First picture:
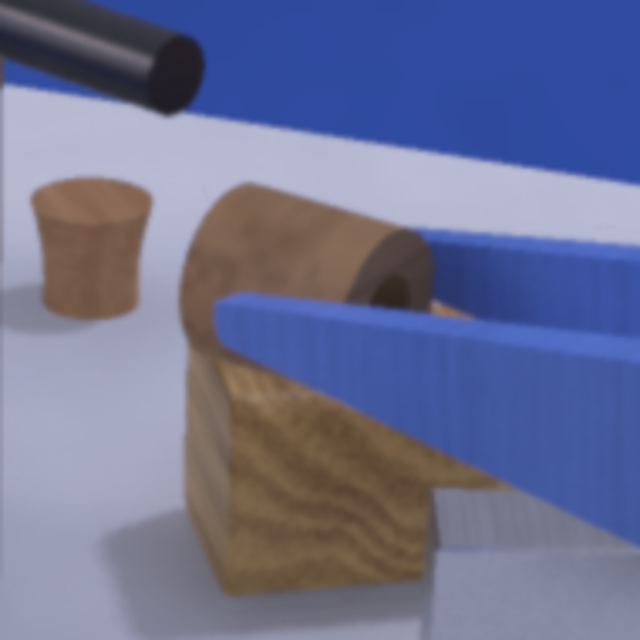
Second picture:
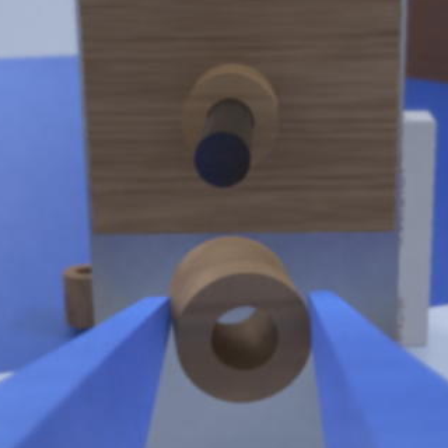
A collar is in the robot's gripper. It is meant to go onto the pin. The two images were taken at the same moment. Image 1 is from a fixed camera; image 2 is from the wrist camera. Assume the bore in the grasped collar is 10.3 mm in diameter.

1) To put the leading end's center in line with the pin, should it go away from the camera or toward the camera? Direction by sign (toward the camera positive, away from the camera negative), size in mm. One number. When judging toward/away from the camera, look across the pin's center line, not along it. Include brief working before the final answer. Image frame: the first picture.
Leading end at (229, 268), pin at (176, 76)
Gap along the axis ≈ 8.0 mm
Pushed straight on, it lands at (178, 249)
Its miss has a component of 62.0 px away from the camera
Scale that way ≈ 5.46 px/mm
Offset = 62.0 / 5.46 = 11.4 mm
So: 11.4
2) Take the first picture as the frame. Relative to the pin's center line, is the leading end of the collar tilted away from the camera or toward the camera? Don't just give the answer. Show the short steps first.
Leading end at (229, 268)
10 mm back along its center line: (301, 291)
If it were straight, that would be at (294, 294)
The difference has a component of 6.2 px away from the camera
At about 5.17 px/mm, that's 6.2 / 5.17 = 1.2 mm
Its rear end leans asin(1.2 / 10) = 7° that way, so its leading end points toward the camera
So: Toward
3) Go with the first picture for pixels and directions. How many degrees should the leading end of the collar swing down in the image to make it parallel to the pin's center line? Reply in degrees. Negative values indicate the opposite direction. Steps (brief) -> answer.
Leading end at (229, 268)
10 mm back along its center line: (301, 291)
If it were straight, that would be at (294, 294)
The difference has a component of 5.0 px up in the image
At about 8.74 px/mm, that's 5.0 / 8.74 = 0.6 mm
Its rear end leans asin(0.6 / 10) = 3° that way, so its leading end points down in the image
So: -3
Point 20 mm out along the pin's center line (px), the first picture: (308, 122)
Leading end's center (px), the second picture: (230, 295)
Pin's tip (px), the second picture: (222, 159)
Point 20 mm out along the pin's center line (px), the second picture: (217, 183)
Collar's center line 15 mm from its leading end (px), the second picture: (240, 324)
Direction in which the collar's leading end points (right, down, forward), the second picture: [-0.16, -0.29, 0.94]
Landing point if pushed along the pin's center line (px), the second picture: (231, 281)
